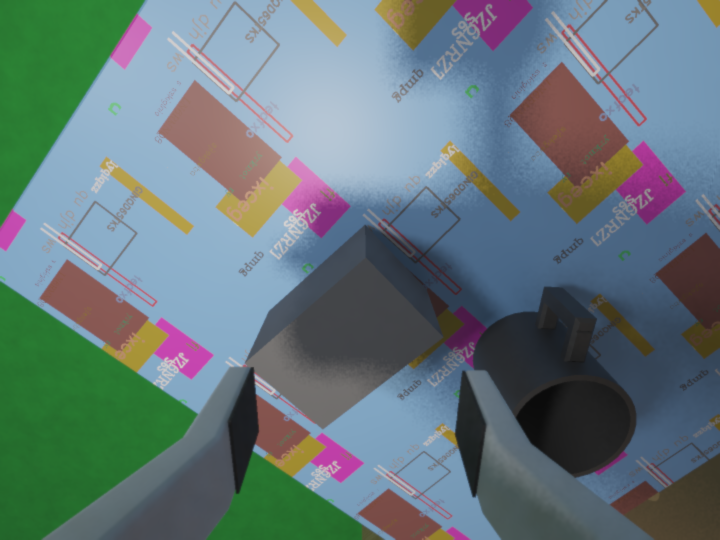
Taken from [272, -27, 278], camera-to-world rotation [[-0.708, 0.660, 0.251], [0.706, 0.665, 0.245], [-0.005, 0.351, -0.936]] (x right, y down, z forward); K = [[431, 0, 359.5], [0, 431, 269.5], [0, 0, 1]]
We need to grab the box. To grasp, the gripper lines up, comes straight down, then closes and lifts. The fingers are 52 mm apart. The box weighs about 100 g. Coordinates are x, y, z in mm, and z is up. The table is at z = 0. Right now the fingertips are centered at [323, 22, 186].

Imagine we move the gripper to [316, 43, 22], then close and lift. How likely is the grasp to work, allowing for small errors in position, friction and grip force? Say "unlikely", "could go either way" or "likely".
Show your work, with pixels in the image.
Open fingertips: [349, 245] and [432, 247]
Their height above the table: 22 mm
Way in: a finger hits the box at [345, 289].
Answer: unlikely

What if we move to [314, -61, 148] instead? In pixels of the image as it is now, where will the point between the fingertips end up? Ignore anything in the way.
[176, 131]

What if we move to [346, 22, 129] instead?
[317, 344]
